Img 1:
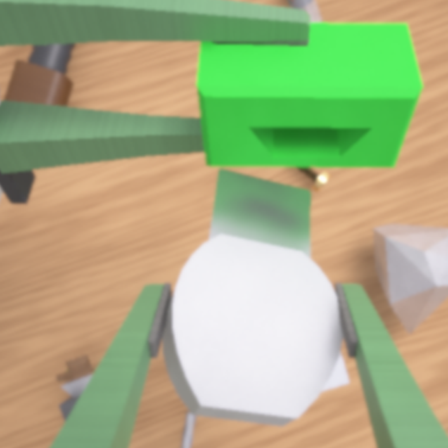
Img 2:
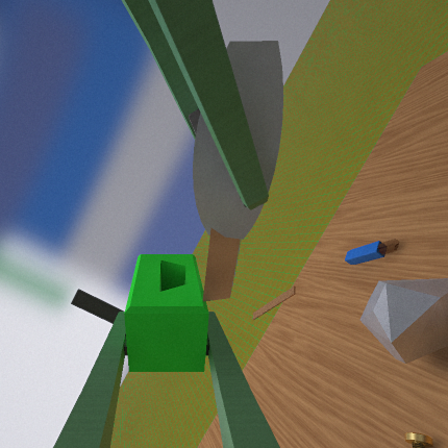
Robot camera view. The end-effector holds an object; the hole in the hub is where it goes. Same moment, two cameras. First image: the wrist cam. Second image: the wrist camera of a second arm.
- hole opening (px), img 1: (308,142)
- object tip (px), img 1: (261,187)
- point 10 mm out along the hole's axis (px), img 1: (310,173)
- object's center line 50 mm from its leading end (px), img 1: (248,361)
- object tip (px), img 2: (220,285)
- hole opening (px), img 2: (173,274)
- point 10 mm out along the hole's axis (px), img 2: (173,248)
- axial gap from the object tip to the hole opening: 0.7 mm
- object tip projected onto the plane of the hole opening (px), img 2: (220,287)
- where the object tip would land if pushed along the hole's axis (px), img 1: (261,185)
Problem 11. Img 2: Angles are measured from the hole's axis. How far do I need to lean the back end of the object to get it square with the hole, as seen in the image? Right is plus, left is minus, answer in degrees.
-2°
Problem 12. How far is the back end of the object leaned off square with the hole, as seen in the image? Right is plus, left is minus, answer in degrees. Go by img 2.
2°
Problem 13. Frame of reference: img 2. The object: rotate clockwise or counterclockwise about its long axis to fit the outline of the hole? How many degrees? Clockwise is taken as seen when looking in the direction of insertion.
counterclockwise, 16°
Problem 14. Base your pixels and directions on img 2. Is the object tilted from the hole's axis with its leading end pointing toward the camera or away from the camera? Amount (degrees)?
away, 3°
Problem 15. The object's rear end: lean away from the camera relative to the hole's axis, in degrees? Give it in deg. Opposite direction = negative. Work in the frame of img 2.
-3
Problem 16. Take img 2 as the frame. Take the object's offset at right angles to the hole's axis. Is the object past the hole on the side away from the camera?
No
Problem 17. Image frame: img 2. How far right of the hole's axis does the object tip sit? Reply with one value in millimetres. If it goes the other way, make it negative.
17.2
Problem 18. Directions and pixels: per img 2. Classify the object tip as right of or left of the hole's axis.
right
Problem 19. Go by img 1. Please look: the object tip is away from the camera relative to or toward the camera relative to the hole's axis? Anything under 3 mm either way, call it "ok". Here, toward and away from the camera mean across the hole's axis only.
away
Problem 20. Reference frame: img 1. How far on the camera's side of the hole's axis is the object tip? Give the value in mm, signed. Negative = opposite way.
-15.2
